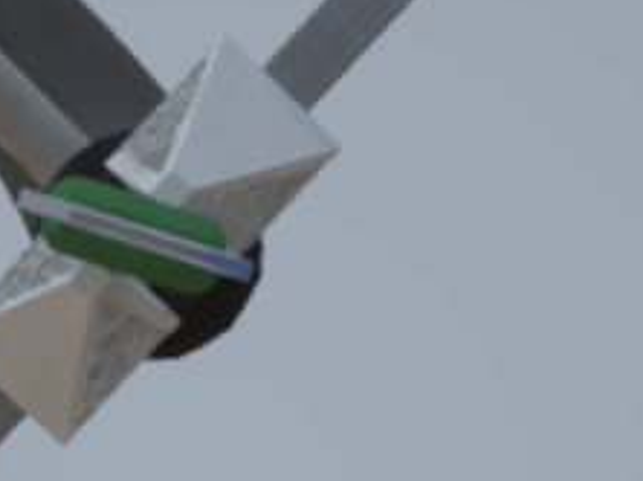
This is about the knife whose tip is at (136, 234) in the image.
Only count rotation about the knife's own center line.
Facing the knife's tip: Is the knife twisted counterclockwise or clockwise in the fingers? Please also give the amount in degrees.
Counterclockwise, 26°

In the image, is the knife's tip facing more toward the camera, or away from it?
Toward

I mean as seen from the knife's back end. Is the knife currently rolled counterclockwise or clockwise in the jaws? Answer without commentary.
Clockwise

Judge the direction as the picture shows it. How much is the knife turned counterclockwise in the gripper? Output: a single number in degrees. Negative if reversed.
26

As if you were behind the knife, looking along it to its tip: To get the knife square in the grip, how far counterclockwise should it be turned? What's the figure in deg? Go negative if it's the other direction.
26
